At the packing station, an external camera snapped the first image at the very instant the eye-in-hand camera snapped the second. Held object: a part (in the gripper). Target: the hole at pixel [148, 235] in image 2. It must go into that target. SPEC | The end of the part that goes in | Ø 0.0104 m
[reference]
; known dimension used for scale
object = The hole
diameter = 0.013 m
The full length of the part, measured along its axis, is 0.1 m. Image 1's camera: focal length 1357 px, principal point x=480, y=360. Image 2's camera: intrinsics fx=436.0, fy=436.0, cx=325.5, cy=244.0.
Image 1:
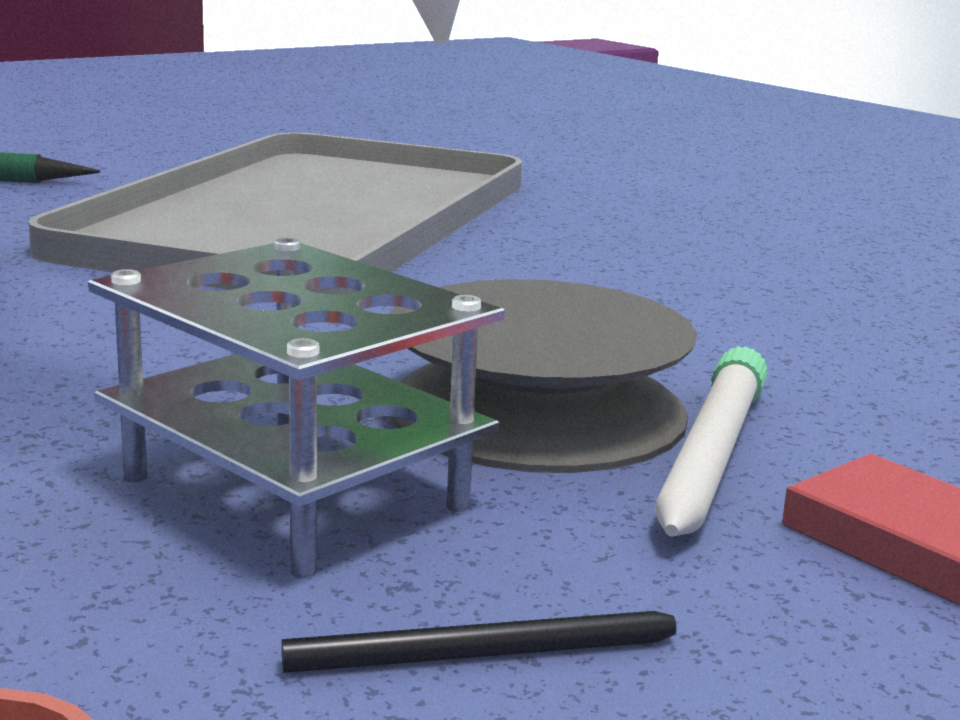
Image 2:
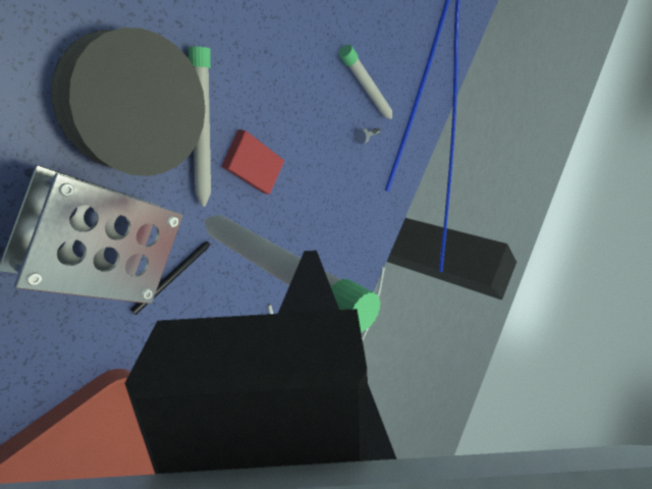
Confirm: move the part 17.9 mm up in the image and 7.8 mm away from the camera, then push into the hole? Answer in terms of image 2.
No. That move goes the wrong way. Swing the part's tail end 5.7° up in the image and 6.4° away from the camera, pivoting on its tip. Move the part 17.9 mm down in the image and 7.8 mm away from the camera. Then guide it straight in.
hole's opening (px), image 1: x=389, y=304
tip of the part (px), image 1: x=441, y=43
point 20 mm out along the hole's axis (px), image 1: x=391, y=206
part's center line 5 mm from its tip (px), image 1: x=439, y=17
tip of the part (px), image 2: x=207, y=220
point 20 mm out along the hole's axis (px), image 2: x=168, y=245
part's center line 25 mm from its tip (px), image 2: x=235, y=237
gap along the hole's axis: 49.6 mm
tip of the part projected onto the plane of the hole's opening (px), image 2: x=150, y=199
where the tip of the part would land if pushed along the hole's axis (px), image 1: x=434, y=280
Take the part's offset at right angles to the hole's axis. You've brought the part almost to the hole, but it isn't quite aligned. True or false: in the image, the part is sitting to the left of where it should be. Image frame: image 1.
False
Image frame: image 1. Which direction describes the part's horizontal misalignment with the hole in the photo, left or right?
Right
